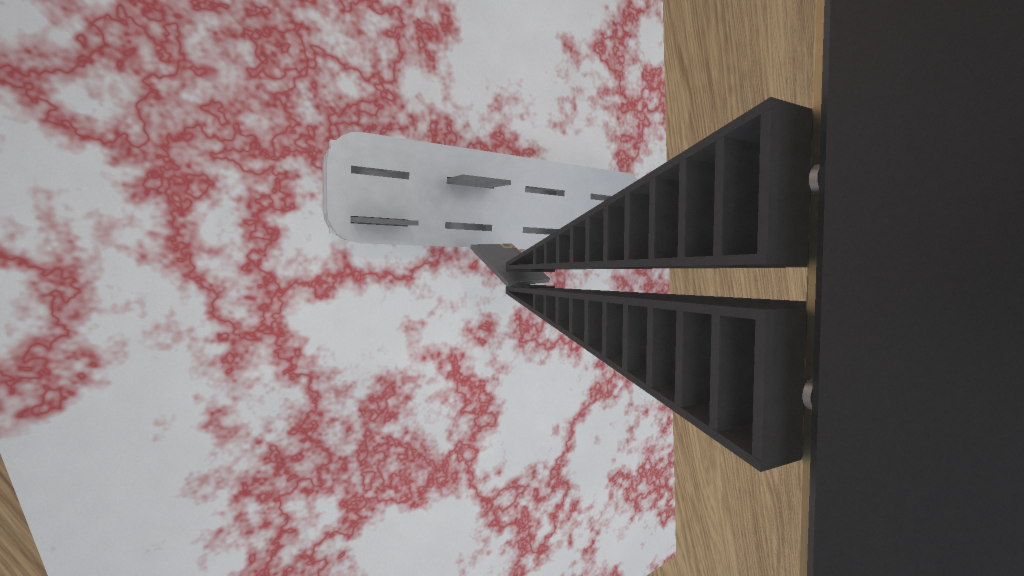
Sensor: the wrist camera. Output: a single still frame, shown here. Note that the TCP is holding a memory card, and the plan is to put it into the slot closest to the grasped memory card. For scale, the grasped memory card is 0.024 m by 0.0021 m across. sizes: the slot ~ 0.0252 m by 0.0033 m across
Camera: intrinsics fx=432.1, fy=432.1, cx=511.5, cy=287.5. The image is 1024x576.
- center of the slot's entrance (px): [469, 226]
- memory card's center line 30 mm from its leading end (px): [526, 280]
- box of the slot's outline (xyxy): [445, 221, 492, 231]
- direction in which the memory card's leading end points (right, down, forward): [-0.55, -0.56, 0.62]
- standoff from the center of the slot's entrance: 13 mm
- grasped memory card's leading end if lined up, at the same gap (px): [480, 227]
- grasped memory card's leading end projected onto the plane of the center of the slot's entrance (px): [480, 244]

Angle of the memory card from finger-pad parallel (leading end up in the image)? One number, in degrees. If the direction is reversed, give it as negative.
32

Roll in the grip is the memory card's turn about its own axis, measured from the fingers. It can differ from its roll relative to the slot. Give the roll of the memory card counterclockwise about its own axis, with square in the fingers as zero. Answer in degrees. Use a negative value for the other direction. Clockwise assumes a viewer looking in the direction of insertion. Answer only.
4

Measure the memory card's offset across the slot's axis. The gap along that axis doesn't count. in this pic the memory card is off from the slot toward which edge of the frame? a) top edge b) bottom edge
b

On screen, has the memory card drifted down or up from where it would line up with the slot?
Down

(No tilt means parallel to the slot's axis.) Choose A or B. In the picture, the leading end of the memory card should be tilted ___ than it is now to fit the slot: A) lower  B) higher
A

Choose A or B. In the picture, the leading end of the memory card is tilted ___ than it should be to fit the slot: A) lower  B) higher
B

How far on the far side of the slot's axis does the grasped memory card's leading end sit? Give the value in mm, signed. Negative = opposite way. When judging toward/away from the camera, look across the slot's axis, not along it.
7

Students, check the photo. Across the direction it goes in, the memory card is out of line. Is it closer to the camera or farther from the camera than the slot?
Farther

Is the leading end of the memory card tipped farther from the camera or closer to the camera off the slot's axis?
closer

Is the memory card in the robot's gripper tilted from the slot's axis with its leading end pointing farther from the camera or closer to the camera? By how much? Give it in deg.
closer, 12 degrees
